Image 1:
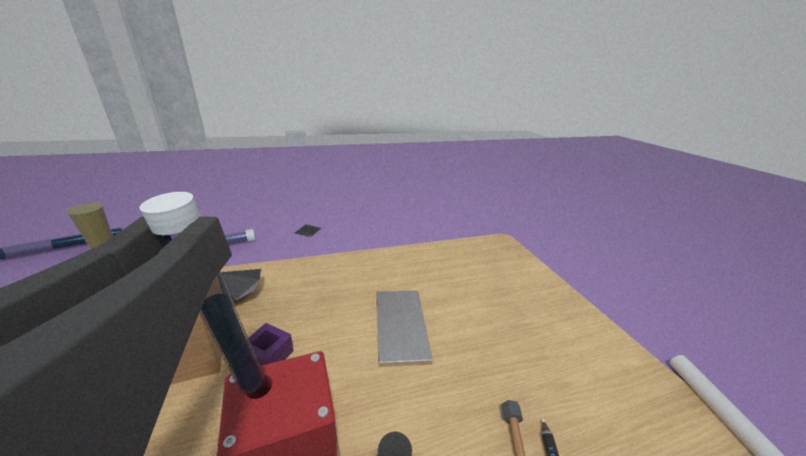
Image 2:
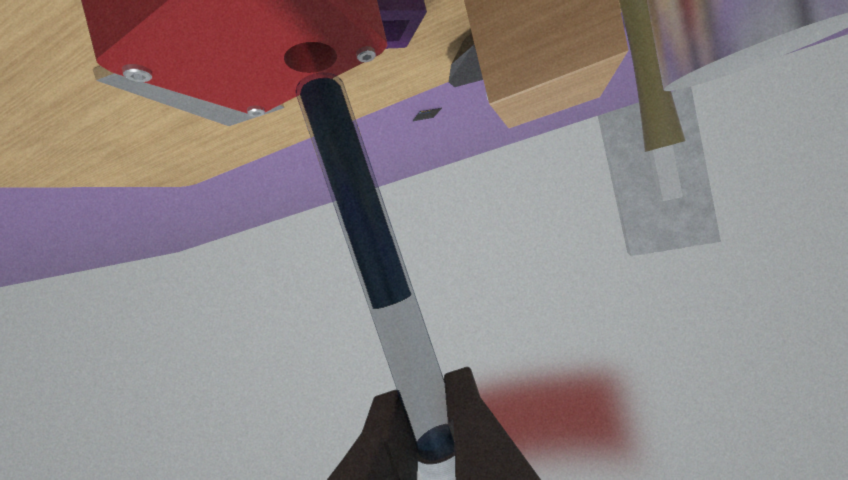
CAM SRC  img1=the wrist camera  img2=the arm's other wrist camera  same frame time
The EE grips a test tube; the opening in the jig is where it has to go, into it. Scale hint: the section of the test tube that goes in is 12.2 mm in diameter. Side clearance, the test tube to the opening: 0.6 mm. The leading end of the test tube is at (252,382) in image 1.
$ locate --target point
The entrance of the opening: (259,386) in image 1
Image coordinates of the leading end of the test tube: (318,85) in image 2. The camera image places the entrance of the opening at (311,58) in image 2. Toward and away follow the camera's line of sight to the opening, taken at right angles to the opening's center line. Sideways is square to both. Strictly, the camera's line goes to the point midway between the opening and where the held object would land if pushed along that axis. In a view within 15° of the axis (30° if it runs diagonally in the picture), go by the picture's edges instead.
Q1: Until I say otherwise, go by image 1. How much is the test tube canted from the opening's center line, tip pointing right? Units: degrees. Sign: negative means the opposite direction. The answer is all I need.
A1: 4

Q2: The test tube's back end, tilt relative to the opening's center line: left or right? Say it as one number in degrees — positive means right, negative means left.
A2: -4

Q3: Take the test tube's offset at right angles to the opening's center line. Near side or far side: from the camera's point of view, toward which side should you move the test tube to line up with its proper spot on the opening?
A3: Far side

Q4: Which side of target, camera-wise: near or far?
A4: Near.

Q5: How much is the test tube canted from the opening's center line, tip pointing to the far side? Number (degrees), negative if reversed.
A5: -3

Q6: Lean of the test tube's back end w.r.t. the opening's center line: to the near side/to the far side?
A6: far side
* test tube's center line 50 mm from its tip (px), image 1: (220,315)
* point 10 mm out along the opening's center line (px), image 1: (255,375)
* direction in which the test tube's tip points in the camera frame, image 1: [0.00, 0.84, 0.54]
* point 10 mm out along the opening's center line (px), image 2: (320,95)
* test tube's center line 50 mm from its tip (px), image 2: (382,272)
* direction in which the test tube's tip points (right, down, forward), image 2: [-0.32, -0.95, -0.02]
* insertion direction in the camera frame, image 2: [-0.23, -0.97, -0.01]
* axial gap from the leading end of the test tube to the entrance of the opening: 9 mm
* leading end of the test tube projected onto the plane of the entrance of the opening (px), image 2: (310,51)
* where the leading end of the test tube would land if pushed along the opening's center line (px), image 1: (255,391)

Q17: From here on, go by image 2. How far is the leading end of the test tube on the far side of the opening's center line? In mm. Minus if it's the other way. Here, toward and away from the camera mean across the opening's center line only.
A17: -3

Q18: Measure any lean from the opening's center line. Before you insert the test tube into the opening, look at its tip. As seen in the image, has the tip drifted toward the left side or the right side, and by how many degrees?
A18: The left side, 5 degrees
